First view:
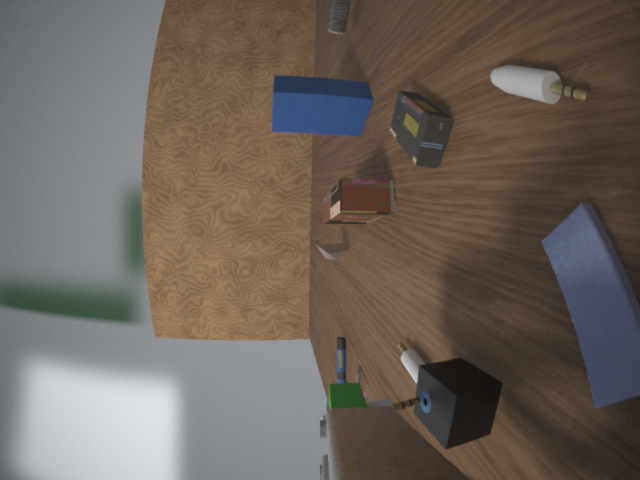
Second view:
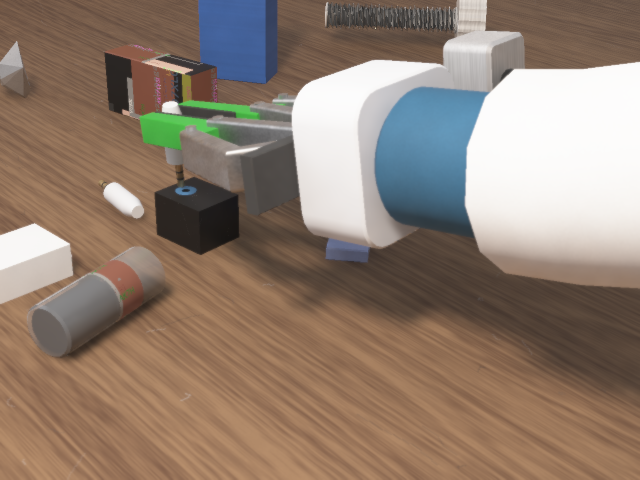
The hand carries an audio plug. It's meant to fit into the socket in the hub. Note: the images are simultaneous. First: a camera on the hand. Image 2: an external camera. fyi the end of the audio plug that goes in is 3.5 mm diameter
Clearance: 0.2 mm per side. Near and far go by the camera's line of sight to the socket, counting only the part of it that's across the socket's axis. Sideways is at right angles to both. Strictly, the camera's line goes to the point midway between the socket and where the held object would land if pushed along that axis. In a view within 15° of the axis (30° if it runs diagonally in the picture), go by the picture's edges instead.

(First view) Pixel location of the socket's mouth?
(425, 402)
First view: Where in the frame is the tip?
(419, 400)
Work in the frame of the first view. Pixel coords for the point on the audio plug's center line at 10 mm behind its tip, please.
(398, 406)
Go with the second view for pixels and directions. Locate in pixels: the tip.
(181, 186)
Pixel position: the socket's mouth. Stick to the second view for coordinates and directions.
(185, 190)
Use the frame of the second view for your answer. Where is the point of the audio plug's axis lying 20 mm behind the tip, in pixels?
(176, 148)
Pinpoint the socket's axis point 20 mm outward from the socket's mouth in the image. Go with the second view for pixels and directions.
(184, 150)
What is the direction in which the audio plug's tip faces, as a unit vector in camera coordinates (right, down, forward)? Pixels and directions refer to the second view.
[0.05, 0.84, 0.54]
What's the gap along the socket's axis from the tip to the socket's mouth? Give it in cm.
0.13 cm
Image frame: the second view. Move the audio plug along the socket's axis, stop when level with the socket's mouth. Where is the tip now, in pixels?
(181, 189)
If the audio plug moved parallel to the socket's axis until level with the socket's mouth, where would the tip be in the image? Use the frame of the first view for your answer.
(422, 399)
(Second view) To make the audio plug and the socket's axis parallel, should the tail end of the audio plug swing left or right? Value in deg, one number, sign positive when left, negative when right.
-5
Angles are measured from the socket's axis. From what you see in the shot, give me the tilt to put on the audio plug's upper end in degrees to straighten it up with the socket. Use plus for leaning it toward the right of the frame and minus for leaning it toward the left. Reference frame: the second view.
5°
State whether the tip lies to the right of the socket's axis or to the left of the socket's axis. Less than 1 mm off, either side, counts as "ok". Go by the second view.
Left
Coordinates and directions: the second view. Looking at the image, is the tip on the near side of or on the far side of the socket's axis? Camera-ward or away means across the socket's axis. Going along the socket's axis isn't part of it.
Far side
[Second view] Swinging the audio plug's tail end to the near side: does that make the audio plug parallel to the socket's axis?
No
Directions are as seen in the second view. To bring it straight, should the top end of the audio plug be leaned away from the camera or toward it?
Lean it 5 degrees away from the camera.
